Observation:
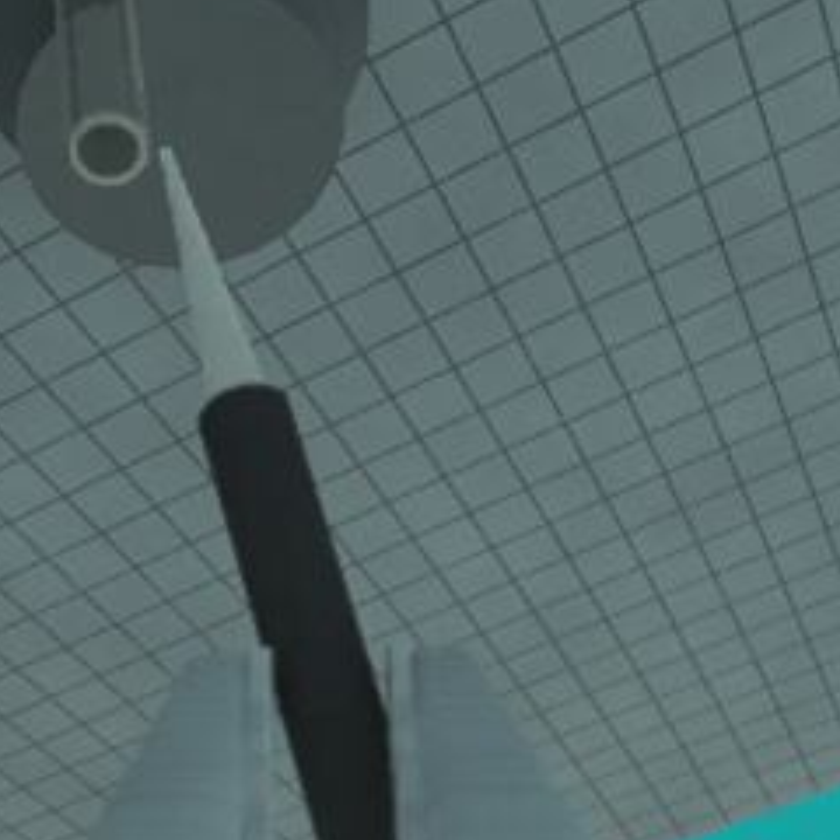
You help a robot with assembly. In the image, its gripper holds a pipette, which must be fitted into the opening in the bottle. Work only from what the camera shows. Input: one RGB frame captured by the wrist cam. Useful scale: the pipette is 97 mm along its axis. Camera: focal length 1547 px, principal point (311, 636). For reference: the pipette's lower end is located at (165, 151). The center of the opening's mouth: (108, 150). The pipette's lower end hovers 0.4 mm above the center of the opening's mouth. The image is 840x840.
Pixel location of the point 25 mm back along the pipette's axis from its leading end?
(216, 322)
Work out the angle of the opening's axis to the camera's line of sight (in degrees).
34
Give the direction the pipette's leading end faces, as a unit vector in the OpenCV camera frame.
[-0.27, -0.90, 0.35]
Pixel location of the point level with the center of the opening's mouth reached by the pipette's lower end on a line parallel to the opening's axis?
(165, 149)
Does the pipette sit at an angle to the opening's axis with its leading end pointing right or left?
left
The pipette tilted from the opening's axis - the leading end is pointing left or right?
left
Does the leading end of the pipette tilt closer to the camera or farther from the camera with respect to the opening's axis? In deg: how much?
17 deg closer
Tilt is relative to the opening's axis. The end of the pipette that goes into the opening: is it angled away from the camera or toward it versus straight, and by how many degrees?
Toward the camera, 17°
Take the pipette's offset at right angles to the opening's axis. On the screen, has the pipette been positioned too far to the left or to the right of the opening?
It has been positioned too far to the right.
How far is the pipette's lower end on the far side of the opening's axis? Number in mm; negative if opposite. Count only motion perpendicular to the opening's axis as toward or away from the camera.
0.6
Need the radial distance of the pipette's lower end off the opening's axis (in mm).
6.8
